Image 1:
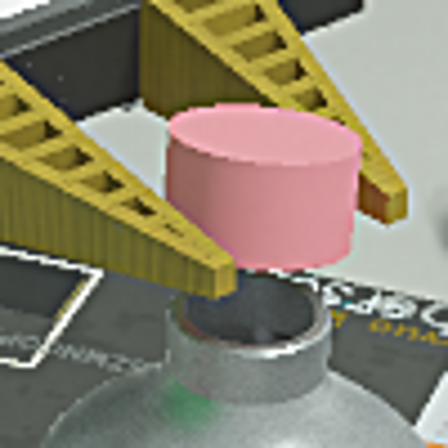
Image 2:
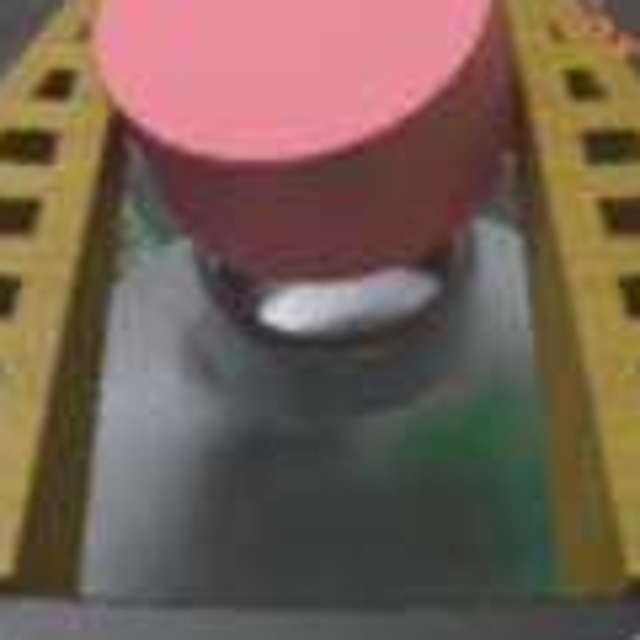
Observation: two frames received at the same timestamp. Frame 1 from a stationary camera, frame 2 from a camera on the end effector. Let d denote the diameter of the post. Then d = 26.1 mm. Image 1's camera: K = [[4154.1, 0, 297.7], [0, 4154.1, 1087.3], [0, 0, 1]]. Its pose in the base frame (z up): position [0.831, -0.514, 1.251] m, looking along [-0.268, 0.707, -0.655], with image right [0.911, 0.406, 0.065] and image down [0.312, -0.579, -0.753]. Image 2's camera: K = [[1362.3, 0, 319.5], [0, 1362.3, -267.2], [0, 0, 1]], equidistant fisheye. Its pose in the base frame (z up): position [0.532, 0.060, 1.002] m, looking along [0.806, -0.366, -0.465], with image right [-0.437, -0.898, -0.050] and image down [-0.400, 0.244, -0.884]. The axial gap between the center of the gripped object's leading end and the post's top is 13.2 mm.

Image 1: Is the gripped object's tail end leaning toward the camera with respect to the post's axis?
no

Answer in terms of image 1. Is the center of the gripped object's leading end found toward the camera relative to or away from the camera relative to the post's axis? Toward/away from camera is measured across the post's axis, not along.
toward

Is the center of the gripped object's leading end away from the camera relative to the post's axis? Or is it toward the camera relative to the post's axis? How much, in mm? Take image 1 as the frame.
0.9 mm toward
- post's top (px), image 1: [250, 310]
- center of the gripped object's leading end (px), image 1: [255, 240]
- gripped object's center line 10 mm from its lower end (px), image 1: [261, 178]
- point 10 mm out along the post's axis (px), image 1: [253, 255]
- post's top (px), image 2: [334, 241]
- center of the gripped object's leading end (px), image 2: [333, 132]
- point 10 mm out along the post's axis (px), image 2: [329, 165]
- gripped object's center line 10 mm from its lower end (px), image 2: [308, 56]
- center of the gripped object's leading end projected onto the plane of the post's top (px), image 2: [340, 235]
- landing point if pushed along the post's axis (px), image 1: [250, 313]
